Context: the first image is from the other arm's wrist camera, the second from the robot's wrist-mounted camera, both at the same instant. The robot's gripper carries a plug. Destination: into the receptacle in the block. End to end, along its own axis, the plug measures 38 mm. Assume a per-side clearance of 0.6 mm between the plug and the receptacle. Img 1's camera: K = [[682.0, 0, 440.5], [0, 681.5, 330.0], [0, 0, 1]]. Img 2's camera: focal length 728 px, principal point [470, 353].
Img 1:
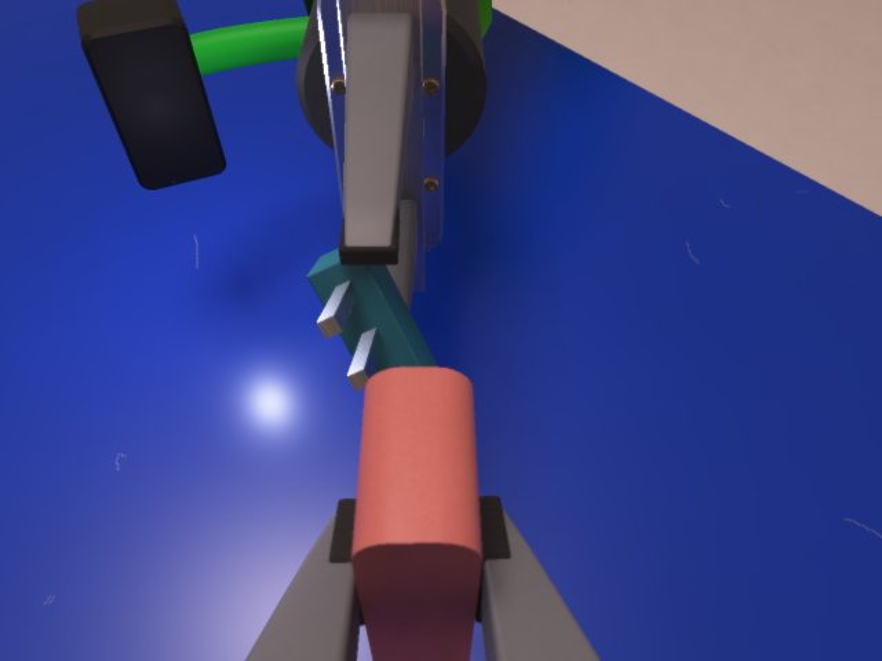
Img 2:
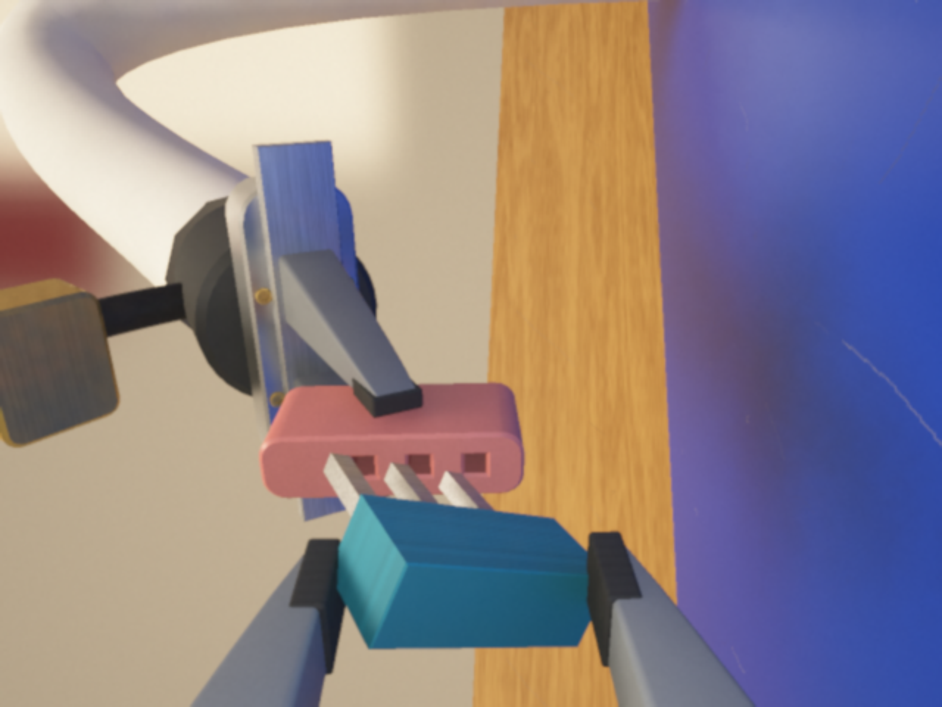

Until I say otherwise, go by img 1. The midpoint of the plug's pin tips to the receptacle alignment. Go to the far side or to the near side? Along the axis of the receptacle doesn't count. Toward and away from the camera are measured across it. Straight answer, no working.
Far side
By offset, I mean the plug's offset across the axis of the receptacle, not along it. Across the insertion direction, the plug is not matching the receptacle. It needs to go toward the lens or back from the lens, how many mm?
Back from the lens, 1.9 mm.
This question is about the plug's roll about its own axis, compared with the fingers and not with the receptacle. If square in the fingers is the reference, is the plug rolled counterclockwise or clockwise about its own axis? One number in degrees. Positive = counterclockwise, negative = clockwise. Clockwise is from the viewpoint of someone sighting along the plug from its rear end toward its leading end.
-26
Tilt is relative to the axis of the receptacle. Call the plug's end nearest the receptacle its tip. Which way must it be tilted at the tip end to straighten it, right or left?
right
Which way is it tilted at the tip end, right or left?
left
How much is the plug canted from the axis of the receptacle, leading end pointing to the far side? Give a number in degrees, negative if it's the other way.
-26
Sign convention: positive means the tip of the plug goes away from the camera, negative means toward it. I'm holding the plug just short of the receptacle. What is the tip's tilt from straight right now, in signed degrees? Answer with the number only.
-26
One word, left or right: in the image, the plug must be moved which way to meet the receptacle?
right
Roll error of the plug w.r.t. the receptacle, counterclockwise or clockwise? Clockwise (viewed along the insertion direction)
Clockwise
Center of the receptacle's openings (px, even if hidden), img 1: [420, 487]
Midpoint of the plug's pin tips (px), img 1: [359, 380]
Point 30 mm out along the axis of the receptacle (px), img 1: [422, 354]
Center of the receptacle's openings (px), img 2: [419, 466]
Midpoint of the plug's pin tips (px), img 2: [396, 472]
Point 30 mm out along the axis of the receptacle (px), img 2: [411, 556]
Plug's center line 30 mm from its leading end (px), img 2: [474, 573]
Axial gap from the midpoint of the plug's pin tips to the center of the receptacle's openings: 21.4 mm
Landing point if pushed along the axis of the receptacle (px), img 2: [403, 417]
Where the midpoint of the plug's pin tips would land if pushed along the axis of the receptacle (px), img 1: [351, 479]
